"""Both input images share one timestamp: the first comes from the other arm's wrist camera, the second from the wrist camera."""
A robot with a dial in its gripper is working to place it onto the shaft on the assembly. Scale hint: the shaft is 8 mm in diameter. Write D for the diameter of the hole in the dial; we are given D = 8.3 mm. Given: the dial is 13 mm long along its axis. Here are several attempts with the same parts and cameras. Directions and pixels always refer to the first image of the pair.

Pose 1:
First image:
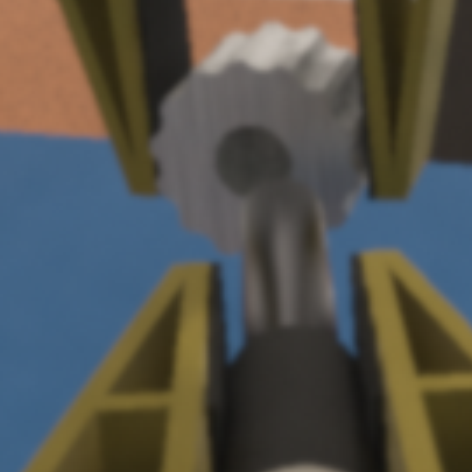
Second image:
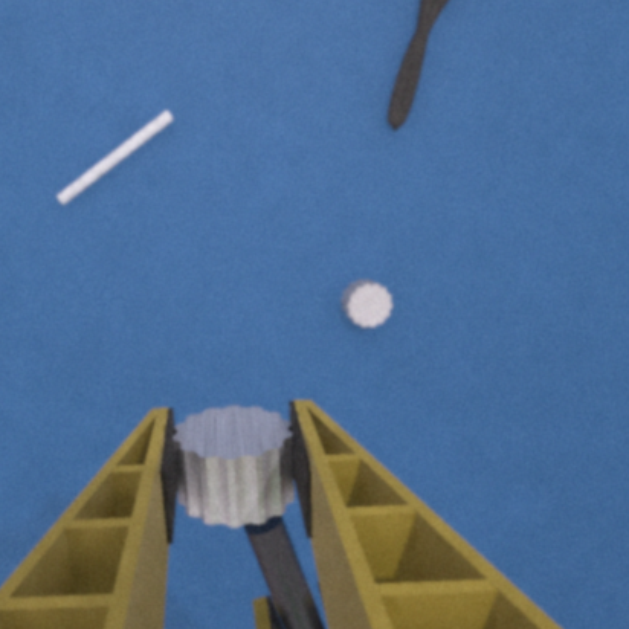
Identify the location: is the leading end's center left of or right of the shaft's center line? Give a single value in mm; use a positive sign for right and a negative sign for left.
-3
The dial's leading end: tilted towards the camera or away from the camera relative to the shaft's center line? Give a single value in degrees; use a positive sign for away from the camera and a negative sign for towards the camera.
0
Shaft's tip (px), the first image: [282, 216]

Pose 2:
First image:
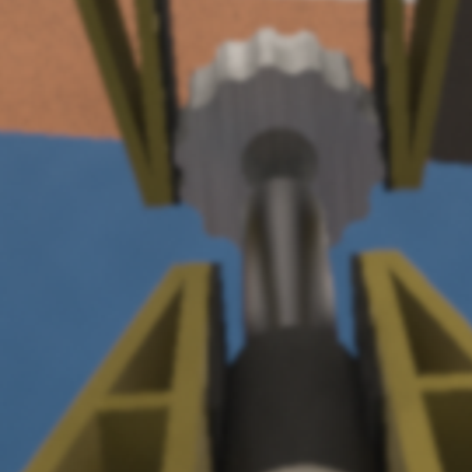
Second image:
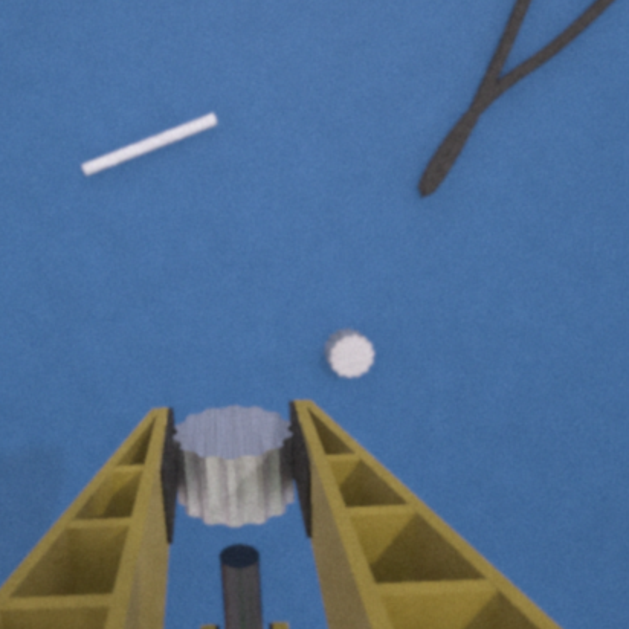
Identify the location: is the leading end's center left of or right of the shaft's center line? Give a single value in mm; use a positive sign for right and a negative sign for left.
0
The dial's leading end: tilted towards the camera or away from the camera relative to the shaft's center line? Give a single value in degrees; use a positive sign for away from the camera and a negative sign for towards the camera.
0
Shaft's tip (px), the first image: [282, 216]

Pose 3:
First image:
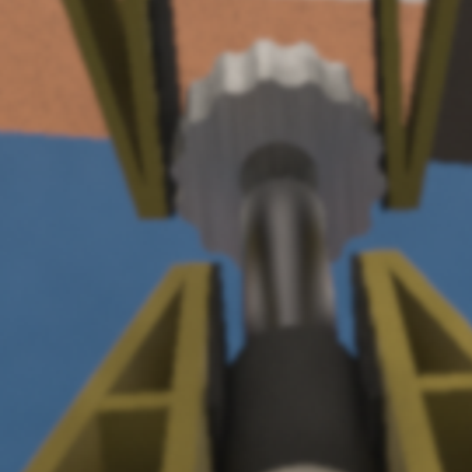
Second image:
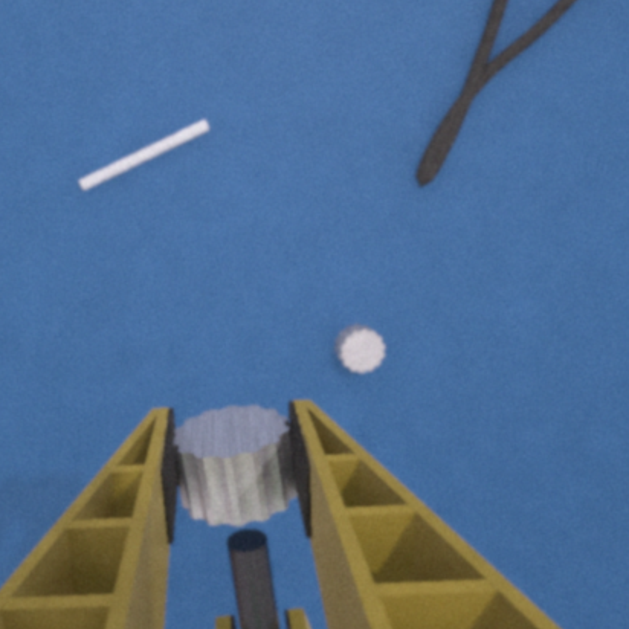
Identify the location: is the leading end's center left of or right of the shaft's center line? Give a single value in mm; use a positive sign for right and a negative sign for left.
0
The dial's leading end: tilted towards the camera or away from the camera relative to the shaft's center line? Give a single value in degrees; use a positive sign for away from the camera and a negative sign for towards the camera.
0
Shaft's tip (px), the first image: [282, 216]

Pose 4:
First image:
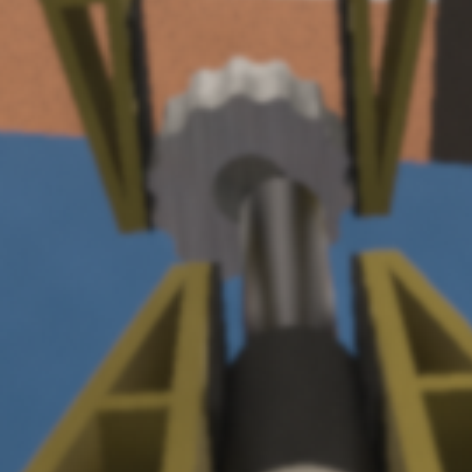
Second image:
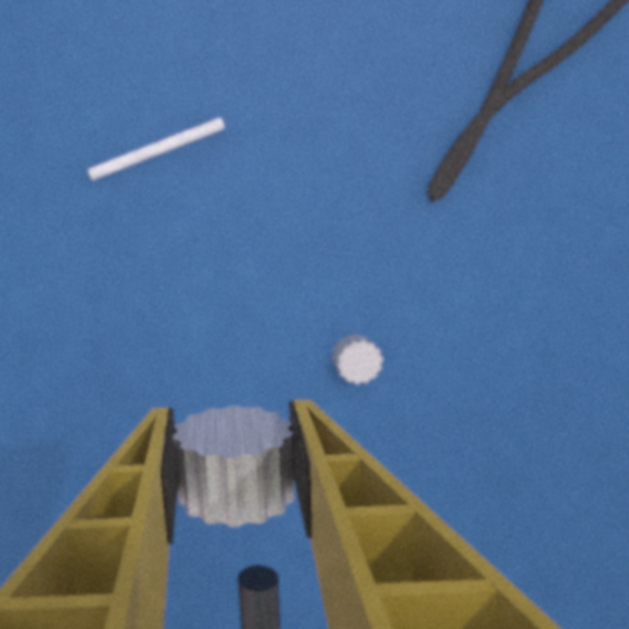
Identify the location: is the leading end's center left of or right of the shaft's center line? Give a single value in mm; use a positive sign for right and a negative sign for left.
-3
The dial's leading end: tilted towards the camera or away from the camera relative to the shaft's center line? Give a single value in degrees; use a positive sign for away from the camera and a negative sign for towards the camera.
-1
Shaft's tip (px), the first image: [282, 216]

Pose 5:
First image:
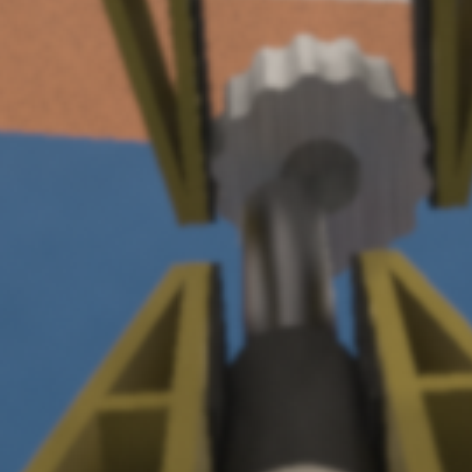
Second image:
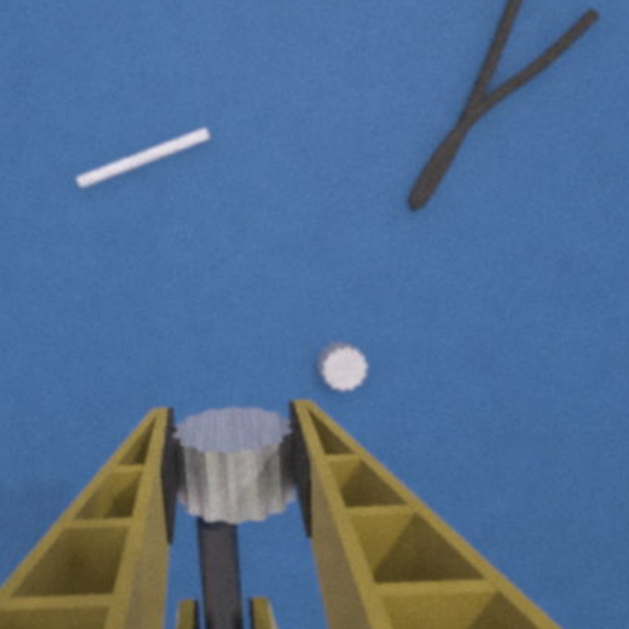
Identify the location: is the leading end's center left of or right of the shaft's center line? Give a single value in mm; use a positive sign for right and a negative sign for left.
4
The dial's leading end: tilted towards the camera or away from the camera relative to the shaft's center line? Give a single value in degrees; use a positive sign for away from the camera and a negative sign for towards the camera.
0
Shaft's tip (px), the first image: [282, 216]
